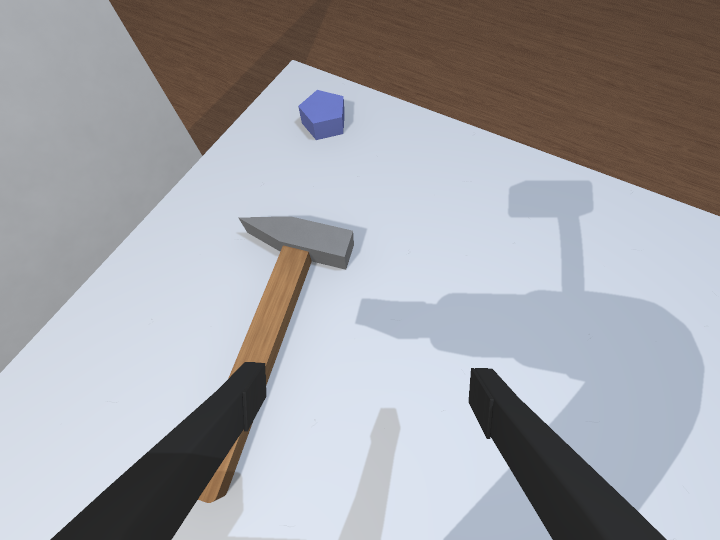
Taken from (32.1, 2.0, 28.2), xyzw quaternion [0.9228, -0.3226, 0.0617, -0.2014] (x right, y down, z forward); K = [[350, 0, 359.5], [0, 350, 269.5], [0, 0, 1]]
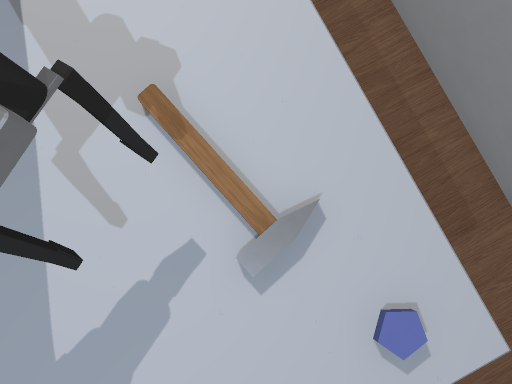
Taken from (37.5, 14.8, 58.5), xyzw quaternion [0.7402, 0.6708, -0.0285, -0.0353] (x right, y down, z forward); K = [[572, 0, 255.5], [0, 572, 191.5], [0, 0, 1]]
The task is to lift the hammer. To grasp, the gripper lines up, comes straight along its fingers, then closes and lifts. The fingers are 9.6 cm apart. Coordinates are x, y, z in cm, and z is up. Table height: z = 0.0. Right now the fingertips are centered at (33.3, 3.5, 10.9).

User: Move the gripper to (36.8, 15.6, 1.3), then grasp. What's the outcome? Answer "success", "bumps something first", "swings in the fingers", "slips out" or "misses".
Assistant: success

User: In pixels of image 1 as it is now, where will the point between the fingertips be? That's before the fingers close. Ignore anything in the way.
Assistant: (310, 254)

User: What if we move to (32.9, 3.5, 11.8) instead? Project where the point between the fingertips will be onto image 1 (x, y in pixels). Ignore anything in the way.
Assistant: (360, 385)

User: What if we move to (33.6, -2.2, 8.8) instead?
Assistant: (446, 481)

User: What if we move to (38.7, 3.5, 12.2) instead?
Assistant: (454, 306)

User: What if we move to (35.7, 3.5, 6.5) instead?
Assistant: (397, 365)

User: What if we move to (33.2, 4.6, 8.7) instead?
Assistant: (351, 372)

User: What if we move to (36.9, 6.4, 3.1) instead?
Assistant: (379, 331)

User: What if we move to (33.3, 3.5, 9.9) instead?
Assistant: (366, 384)

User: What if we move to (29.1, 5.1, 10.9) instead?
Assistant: (273, 412)
